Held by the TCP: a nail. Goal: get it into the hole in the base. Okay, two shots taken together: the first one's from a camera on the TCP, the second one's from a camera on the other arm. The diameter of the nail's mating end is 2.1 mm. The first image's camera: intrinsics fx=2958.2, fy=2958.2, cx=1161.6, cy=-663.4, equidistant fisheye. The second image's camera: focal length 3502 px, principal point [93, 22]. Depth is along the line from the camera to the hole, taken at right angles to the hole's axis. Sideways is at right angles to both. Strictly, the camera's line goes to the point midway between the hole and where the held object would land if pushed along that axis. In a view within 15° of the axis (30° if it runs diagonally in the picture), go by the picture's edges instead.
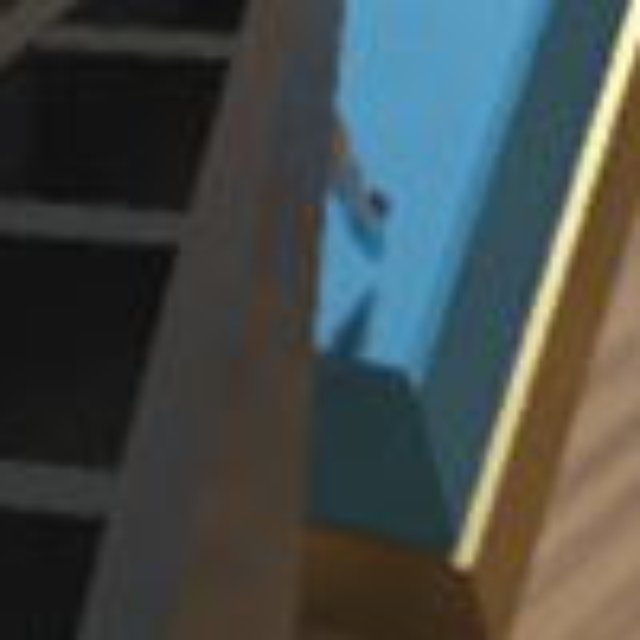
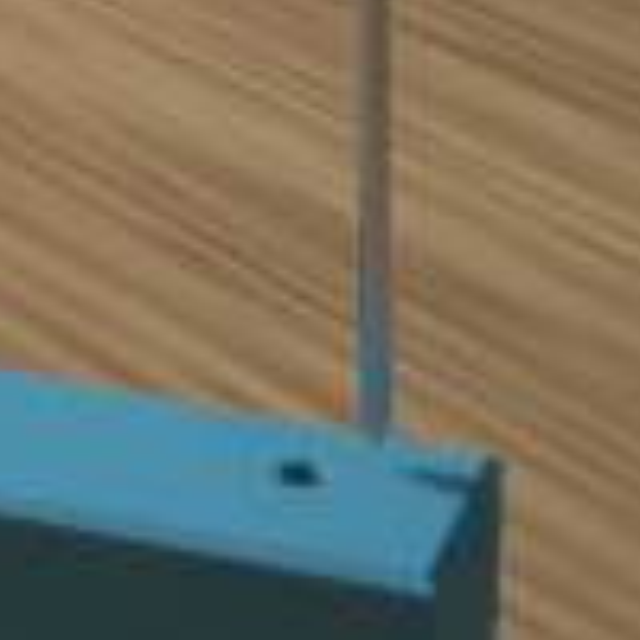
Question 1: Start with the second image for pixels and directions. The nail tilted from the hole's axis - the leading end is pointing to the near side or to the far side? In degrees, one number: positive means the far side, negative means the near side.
+5

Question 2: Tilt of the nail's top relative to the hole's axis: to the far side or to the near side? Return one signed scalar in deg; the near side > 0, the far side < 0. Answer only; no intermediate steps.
+5

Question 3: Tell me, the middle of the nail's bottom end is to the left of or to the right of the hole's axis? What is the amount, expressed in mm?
5 mm right

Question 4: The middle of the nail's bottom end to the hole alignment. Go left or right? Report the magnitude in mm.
5 mm left

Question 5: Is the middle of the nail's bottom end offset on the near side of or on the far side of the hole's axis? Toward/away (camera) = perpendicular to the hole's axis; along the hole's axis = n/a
far side

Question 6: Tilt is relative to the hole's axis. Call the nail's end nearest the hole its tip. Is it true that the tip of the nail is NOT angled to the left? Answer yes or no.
yes

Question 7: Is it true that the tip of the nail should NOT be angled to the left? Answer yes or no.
no
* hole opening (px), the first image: [363, 209]
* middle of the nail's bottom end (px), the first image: [378, 263]
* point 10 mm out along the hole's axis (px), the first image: [342, 124]
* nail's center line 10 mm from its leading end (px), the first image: [344, 175]
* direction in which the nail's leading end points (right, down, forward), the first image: [0.00, 0.76, 0.65]
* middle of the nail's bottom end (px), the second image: [376, 450]
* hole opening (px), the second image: [302, 473]
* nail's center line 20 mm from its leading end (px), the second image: [373, 182]
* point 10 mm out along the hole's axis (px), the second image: [304, 335]
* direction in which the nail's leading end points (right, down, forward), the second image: [0.05, 0.88, 0.48]
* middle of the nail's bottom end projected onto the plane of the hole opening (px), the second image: [376, 465]
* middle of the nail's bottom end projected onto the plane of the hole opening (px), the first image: [380, 271]
